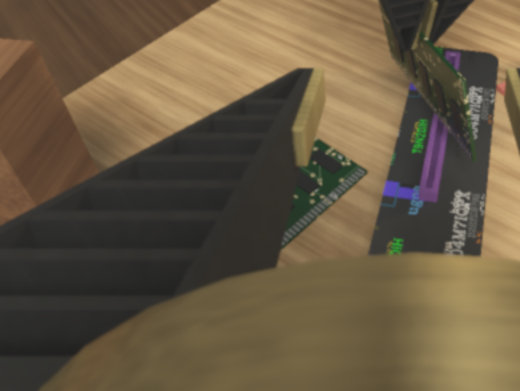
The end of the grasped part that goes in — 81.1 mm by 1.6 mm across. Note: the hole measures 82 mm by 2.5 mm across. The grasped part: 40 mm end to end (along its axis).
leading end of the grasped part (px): (429, 103)
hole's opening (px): (442, 113)
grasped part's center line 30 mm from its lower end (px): (418, 46)
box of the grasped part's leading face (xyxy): [392, 57, 474, 159]
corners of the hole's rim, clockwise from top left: (450, 55), (455, 56), (432, 185), (426, 184)
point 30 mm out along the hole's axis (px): (446, 59)
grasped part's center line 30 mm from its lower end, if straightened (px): (432, 47)
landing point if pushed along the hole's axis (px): (428, 110)
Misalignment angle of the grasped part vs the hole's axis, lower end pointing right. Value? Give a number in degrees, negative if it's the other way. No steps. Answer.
10
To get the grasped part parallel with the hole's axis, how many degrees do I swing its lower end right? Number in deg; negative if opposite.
-10
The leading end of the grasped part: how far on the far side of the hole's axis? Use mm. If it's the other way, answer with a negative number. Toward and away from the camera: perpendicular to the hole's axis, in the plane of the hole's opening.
1.0
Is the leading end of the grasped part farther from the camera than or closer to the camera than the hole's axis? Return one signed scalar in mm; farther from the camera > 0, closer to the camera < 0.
1.0
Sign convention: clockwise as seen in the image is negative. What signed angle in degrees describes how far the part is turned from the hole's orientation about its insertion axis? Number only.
34
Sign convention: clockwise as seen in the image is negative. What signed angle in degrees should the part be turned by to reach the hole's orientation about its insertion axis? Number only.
-34
